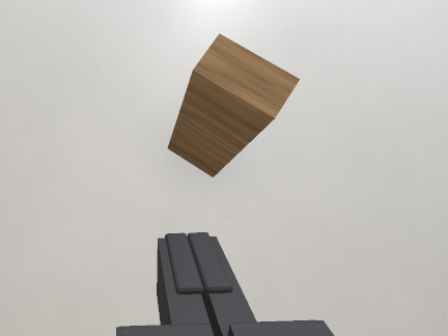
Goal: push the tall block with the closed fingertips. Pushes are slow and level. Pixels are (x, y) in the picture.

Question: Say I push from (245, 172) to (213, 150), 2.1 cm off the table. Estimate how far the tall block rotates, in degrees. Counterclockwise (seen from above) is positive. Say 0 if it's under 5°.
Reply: 0

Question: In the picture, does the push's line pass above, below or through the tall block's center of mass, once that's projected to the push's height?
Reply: Through it

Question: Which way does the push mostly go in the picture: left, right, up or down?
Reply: left
